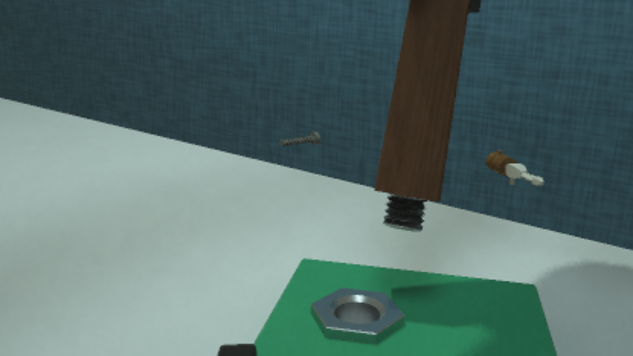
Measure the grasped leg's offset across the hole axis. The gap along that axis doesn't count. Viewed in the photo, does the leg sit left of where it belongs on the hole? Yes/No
No
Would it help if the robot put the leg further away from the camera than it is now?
No
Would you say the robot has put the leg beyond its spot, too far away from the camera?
Yes
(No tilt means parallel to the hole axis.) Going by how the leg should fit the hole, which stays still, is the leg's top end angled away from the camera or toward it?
The top end is angled 14 degrees away from the camera.
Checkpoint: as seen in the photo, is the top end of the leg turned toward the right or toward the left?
right
